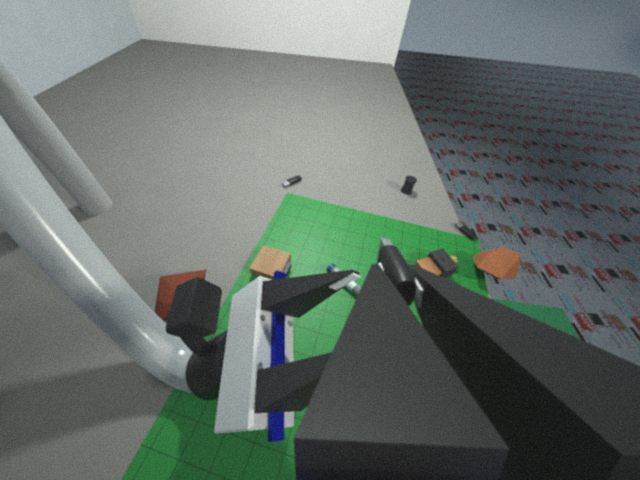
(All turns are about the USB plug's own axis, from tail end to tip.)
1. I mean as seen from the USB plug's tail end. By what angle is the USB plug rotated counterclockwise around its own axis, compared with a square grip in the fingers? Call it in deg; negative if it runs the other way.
-6
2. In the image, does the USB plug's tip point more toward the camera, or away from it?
away
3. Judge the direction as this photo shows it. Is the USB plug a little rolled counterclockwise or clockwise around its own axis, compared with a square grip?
clockwise
